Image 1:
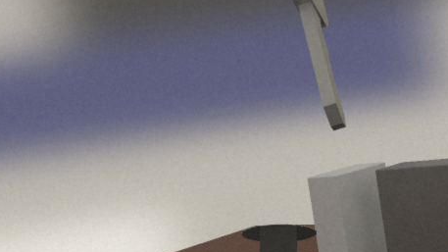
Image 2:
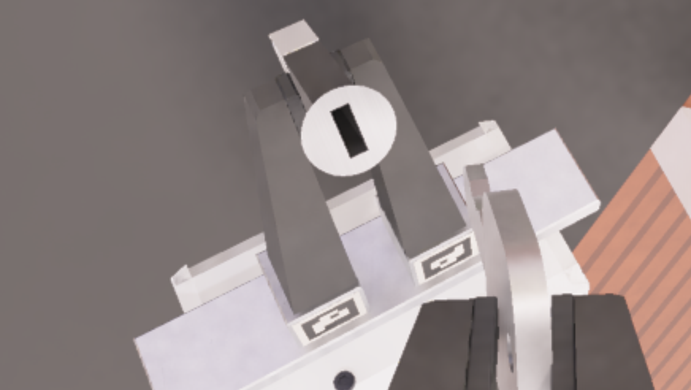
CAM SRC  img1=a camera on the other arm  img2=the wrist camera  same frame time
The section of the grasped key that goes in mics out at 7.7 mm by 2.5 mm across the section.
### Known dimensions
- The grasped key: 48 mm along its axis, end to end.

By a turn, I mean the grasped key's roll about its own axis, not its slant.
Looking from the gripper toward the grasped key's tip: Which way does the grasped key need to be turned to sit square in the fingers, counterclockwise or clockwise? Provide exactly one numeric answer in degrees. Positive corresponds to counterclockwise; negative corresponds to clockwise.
-0.7
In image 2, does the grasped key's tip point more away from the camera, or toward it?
Away
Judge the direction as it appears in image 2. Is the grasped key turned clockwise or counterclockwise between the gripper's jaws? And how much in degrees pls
0.7° counterclockwise
